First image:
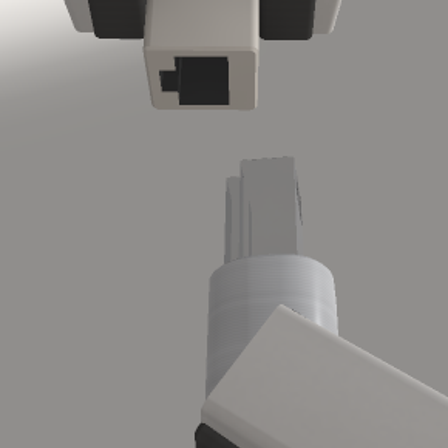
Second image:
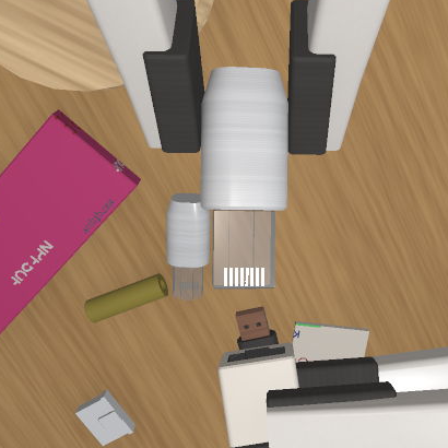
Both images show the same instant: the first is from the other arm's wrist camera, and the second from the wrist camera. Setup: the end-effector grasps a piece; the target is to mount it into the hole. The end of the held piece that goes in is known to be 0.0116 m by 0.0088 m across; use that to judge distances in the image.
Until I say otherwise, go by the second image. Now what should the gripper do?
Swing the piece's tail end 9° to the left, pivoting on its tip. Twist it 8° clockwise, as seen from its tail end. Shift the piece 0.7 mm to the right and 9.2 mm away from the viewer. Then slide it straight in.

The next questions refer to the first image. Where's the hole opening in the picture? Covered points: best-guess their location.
(202, 81)

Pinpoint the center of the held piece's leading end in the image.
(272, 184)

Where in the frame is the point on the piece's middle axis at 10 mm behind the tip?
(273, 252)

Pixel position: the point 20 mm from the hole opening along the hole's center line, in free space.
(198, 217)

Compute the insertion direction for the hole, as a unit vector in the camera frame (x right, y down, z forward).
[0.00, -0.86, 0.50]

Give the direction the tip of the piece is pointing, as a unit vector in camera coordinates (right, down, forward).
[-0.01, -0.77, 0.64]

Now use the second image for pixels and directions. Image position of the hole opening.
(256, 354)

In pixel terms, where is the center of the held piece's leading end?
(242, 286)

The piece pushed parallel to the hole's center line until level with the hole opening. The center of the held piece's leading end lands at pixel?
(254, 364)

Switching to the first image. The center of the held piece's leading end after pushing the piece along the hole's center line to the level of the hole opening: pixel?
(271, 82)

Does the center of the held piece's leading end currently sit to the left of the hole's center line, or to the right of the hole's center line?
right

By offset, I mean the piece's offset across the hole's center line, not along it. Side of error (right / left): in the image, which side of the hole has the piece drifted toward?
Right
